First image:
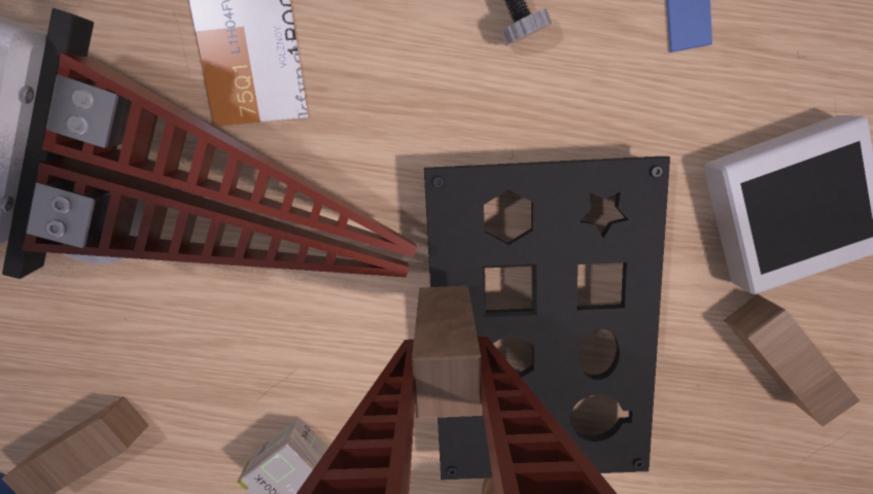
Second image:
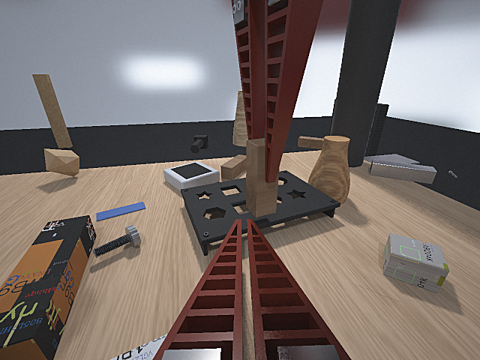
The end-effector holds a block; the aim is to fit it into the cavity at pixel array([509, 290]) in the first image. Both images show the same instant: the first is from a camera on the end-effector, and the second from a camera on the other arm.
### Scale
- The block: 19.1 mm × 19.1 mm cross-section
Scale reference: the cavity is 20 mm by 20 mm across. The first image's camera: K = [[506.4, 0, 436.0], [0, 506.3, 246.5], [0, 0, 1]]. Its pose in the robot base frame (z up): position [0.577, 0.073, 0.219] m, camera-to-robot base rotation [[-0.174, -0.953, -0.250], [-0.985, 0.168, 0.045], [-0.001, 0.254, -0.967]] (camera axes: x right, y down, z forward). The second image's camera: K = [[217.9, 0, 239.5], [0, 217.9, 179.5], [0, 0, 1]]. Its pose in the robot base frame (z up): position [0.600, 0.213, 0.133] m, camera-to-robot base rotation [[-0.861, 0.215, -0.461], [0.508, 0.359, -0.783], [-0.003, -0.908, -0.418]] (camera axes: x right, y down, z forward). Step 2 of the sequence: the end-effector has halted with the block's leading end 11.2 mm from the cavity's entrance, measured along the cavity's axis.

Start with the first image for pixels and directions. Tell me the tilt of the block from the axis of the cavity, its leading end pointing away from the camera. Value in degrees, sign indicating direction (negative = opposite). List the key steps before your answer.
Leading end at (444, 308)
50 mm back along its center line: (447, 370)
If it were straight, that would be at (447, 370)
The difference has a component of 0.0 px toward the camera
At about 3.0 px/mm, that's 0.0 / 3.0 = 0.0 mm
Its back end leans asin(0.0 / 50) = 0° that way
So: 0

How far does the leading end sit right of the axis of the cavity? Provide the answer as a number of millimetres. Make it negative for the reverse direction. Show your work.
Leading end at (444, 308), cavity at (509, 290)
Gap along the axis ≈ 11.2 mm
Pushed straight in, it lands at (444, 298)
Its miss has a component of 65.7 px left
Scale that way ≈ 2.39 px/mm
Offset = 65.7 / 2.39 = 27.5 mm
So: -27.5
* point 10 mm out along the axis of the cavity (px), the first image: (513, 299)
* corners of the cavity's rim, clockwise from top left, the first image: (485, 269), (533, 266), (533, 312), (486, 314)
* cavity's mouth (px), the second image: (244, 206)
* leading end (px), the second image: (260, 209)
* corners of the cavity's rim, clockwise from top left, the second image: (231, 203), (249, 199), (258, 209), (239, 213)
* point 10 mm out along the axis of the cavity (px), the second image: (245, 197)
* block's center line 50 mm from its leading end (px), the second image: (262, 154)
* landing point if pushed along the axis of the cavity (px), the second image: (260, 220)
